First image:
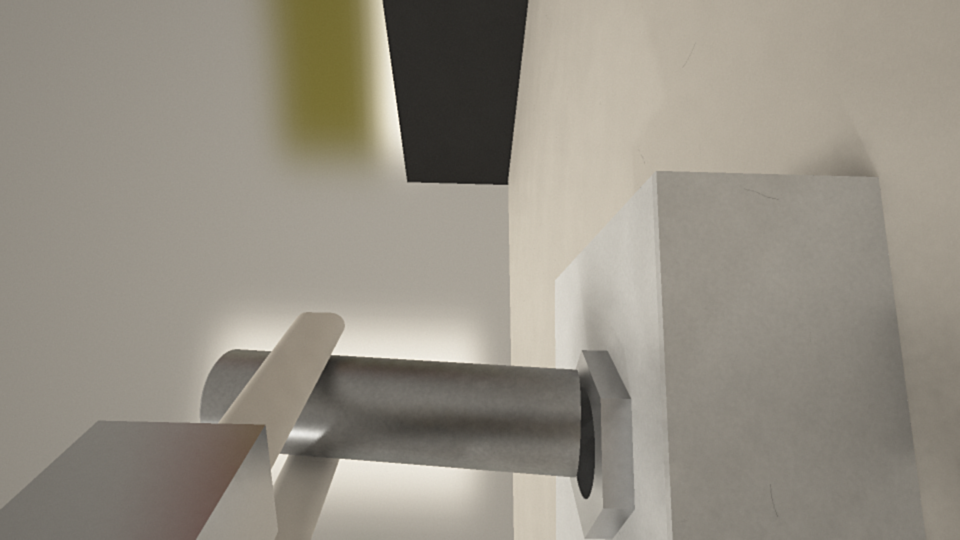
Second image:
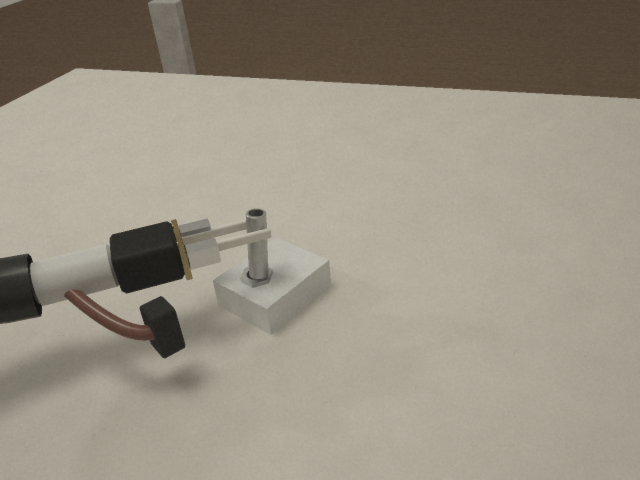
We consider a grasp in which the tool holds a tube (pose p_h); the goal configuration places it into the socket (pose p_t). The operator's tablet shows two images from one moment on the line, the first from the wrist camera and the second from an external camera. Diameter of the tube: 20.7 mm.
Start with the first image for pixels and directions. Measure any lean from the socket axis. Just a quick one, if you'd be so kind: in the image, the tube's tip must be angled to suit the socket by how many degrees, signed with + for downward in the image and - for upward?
-3°
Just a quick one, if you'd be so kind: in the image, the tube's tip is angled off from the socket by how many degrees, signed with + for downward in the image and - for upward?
+3°
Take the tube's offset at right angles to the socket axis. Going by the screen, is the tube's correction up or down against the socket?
The correction is down on the screen.
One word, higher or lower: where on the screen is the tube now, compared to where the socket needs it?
higher
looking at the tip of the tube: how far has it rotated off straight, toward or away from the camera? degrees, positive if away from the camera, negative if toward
-6°
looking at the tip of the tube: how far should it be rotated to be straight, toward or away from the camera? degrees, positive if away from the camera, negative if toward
+6°
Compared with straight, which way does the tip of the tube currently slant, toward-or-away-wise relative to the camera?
Toward the camera
